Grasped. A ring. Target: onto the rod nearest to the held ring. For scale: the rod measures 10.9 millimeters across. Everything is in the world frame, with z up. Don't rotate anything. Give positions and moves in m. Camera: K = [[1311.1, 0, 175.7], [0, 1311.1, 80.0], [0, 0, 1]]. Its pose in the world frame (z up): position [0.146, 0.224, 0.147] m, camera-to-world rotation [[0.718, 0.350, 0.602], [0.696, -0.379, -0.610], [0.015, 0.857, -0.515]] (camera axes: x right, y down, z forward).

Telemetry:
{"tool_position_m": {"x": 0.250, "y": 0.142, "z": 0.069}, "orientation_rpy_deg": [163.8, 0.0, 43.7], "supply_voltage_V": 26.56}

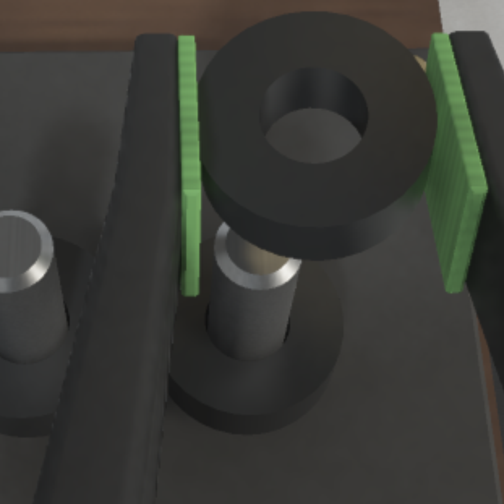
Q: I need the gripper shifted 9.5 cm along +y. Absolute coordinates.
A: {"x": 0.250, "y": 0.237, "z": 0.069}

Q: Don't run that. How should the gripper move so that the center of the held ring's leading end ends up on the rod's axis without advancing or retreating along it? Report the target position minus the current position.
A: {"x": -0.004, "y": -0.004, "z": 0.005}
